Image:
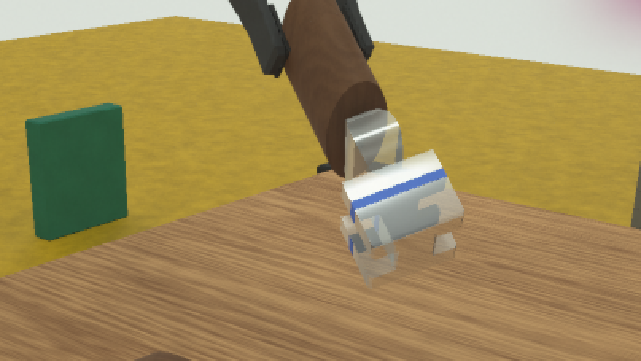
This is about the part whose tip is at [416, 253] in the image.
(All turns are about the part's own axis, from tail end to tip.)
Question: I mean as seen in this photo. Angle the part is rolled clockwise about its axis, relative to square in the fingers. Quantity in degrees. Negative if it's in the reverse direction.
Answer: -22
